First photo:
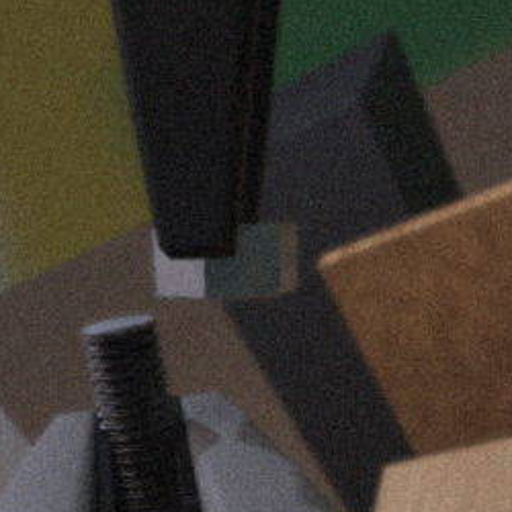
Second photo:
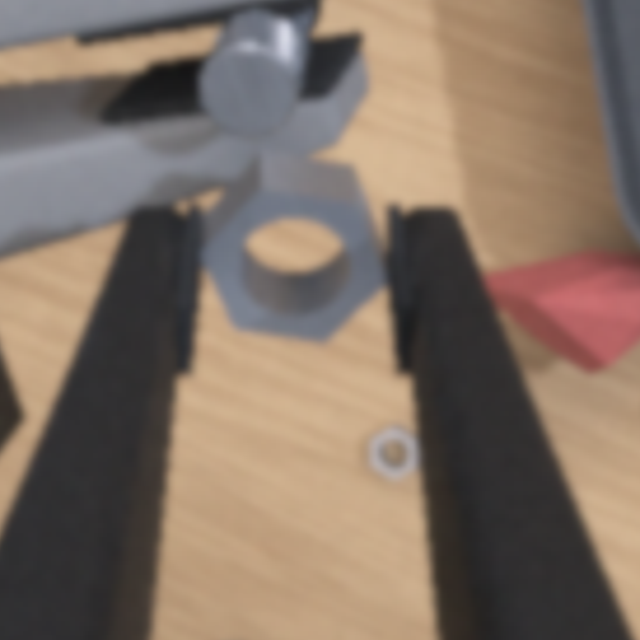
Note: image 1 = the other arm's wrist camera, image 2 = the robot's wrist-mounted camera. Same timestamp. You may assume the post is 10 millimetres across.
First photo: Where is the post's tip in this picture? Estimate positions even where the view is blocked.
[119, 322]
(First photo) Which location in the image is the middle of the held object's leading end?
[228, 293]
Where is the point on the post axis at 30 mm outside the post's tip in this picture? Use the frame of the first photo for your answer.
[70, 67]
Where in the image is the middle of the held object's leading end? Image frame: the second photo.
[294, 225]
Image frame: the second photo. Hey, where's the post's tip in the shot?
[248, 92]
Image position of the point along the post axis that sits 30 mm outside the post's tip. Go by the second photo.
[216, 208]
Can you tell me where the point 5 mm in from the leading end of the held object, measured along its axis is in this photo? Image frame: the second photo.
[294, 250]
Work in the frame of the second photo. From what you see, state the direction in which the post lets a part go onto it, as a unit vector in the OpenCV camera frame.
[0.05, -0.40, 0.91]
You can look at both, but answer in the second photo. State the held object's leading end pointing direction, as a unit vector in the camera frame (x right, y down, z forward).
[0.00, -0.49, 0.87]
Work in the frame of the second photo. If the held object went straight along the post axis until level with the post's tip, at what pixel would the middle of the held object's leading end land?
[294, 221]
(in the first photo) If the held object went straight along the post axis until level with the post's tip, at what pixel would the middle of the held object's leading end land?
[229, 302]
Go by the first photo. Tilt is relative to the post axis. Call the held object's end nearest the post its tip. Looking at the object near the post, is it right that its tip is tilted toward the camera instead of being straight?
Yes
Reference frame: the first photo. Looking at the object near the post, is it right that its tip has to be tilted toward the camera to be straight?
No
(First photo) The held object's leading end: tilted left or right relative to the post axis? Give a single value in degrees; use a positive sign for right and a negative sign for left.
-6
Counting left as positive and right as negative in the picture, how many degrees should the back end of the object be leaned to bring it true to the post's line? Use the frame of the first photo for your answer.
6°
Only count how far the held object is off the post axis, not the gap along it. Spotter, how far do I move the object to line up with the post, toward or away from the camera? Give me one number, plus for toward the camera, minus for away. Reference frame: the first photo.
+1.8 mm
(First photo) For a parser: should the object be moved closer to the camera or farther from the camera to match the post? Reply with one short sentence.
It should be moved closer to the camera.
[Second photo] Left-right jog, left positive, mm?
7.1 mm
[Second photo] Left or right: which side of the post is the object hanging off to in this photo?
right
